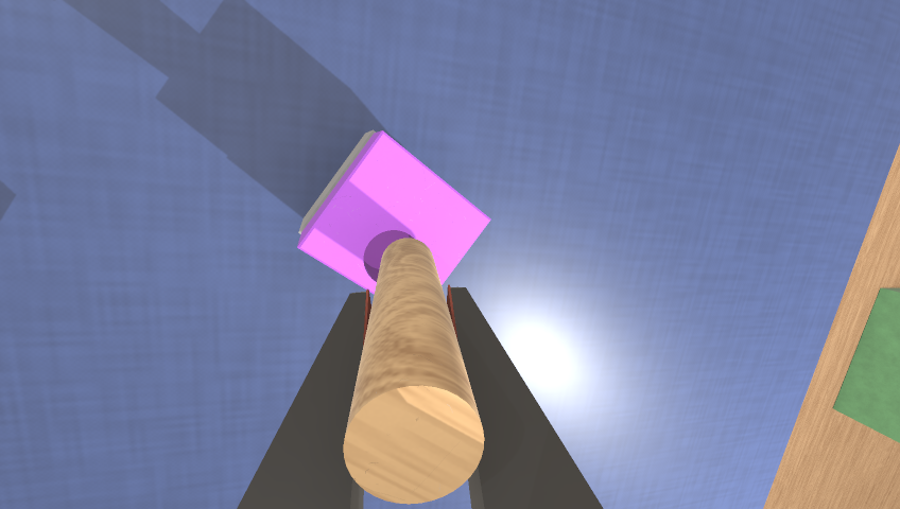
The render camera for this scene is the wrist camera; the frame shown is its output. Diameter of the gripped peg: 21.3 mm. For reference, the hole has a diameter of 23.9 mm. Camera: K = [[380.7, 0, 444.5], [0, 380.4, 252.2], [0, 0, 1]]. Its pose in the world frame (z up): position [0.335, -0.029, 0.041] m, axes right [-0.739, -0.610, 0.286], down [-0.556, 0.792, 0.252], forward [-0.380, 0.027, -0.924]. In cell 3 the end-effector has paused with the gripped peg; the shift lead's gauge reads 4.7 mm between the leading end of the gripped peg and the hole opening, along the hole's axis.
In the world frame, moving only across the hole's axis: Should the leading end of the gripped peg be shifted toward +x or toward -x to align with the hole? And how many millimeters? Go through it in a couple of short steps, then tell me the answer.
Move to the right ≈ -5.1 mm, along [-0.77, -0.64, 0.00]
Move toward the bottom of the picture ≈ -1.2 mm, along [-0.64, 0.77, 0.00]
x: -5.1 × -0.77 + -1.2 × -0.64 = 4.7 mm
Answer: +x, 4.7 mm

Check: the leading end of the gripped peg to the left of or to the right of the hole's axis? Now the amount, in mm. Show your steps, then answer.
Tip at (407, 263), hole at (393, 258)
Gap along the axis ≈ 4.7 mm
Pushed straight in, it lands at (405, 260)
Its miss has a component of 12.4 px to the right
Scale that way ≈ 2.41 px/mm
Offset = 12.4 / 2.41 = 5.1 mm
Answer: right, 5.1 mm

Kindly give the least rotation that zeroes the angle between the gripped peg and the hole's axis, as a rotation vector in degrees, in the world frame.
[6, -9, 0]

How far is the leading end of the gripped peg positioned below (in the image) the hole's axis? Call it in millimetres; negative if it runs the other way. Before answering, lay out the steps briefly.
Tip at (407, 263), hole at (393, 258)
Gap along the axis ≈ 4.7 mm
Pushed straight in, it lands at (405, 260)
Its miss has a component of 2.8 px toward the bottom of the picture
Scale that way ≈ 2.33 px/mm
Offset = 2.8 / 2.33 = 1.2 mm
Answer: +1.2

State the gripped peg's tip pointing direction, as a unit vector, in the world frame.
[-0.15, -0.11, -0.98]

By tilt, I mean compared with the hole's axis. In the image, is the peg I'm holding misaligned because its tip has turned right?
Yes
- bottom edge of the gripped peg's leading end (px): (408, 288)
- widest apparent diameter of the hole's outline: 58 px
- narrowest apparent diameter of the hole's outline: 55 px
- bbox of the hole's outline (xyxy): [363, 230, 421, 286]
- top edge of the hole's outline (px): (392, 230)
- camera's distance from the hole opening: 15.8 cm
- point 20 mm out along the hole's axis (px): (401, 273)
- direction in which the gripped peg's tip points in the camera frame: [-0.11, -0.25, 0.96]
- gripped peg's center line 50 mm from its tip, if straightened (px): (442, 312)
